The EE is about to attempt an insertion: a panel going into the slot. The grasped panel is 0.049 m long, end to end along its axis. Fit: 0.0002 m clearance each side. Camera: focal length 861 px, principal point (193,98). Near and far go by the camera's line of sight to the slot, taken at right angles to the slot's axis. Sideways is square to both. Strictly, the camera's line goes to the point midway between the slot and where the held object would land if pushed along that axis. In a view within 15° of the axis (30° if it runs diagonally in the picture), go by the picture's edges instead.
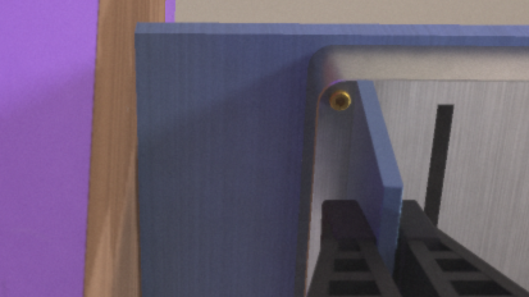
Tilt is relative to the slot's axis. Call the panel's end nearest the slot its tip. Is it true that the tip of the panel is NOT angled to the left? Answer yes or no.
yes

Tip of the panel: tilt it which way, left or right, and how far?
3° to the left

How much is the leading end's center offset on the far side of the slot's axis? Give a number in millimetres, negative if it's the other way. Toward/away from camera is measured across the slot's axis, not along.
-17.0

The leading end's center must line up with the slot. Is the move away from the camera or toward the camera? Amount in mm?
away, 17.0 mm
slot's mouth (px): (434,189)
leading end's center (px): (356,167)
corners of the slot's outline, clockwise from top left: (437,104), (454,104), (431,267), (416,267)
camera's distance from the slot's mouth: 23.6 cm
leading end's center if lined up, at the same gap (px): (439,199)
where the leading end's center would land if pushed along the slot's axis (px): (353,158)
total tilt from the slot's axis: 3 degrees
